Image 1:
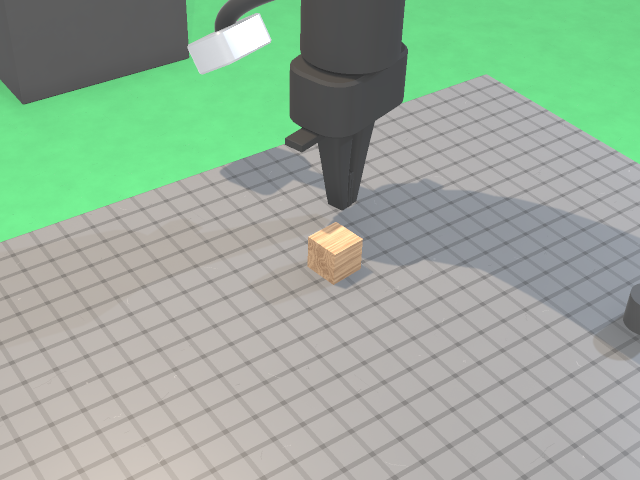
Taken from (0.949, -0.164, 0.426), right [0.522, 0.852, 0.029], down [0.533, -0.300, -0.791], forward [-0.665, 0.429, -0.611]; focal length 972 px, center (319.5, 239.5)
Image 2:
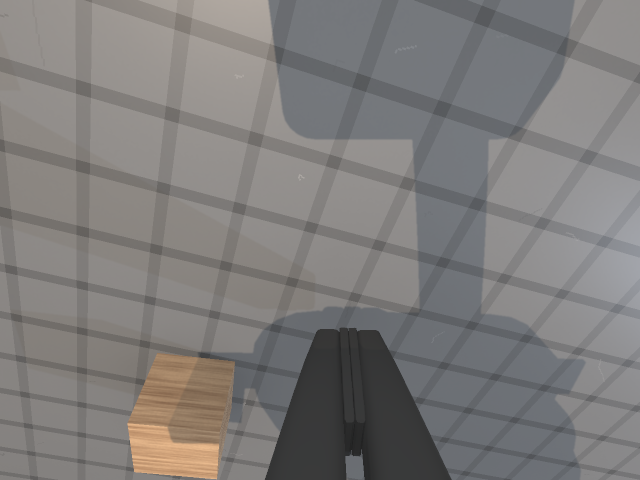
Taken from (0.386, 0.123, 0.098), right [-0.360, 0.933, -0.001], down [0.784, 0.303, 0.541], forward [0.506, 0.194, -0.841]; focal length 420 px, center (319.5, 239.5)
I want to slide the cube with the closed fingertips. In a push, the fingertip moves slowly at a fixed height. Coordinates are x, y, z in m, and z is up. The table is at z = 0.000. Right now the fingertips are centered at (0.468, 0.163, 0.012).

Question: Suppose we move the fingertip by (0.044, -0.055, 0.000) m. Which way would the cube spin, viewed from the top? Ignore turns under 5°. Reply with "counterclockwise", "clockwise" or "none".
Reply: counterclockwise
